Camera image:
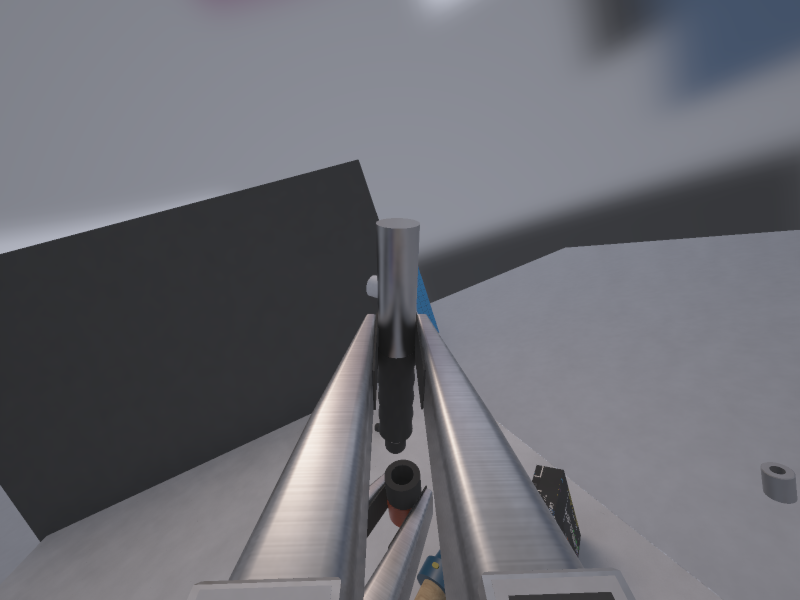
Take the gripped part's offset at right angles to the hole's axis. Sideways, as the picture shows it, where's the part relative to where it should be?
Too far left
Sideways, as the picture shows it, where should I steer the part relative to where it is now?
Further right
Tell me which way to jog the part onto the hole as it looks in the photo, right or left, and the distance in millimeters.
Right, 2 millimeters
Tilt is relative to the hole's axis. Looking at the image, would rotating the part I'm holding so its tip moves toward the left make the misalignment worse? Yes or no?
Yes
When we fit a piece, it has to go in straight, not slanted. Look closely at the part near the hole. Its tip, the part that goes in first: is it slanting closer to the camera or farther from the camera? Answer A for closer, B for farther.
B
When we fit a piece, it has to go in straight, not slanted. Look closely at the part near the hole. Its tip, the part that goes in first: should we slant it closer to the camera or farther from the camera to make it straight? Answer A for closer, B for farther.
A
